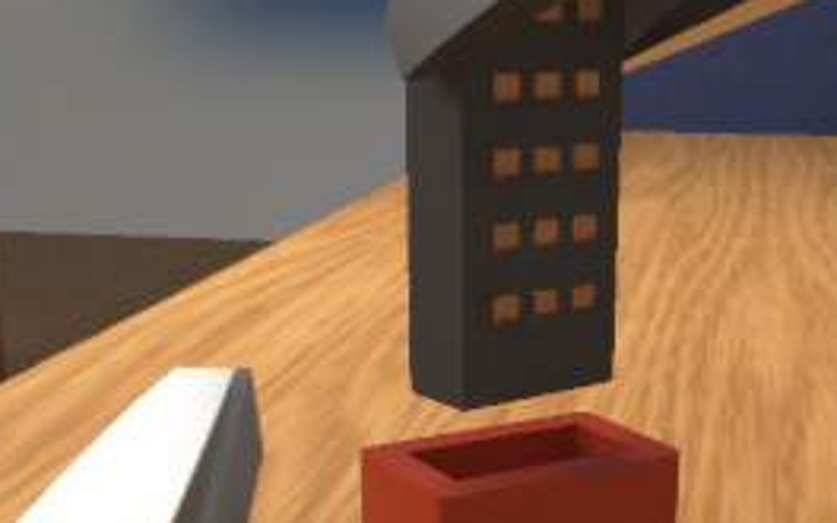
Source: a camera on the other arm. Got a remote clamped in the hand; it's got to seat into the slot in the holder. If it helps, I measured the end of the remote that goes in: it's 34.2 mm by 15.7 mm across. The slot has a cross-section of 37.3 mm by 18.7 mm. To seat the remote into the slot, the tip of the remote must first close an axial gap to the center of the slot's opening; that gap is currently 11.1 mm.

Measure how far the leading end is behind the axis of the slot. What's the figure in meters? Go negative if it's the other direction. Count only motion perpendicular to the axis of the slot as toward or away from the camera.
+0.0018
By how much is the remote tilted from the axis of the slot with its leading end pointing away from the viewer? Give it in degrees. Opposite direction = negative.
0
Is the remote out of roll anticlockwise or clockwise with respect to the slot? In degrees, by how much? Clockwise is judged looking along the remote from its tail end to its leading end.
7° anticlockwise
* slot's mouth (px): [520, 450]
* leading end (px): [513, 388]
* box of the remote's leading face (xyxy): [415, 367, 607, 411]
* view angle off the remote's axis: 75°
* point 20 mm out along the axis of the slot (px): [521, 342]
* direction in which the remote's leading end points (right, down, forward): [-0.01, 0.95, 0.32]
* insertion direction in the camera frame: [-0.01, 0.95, 0.32]
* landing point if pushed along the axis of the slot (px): [513, 447]
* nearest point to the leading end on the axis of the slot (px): [521, 390]
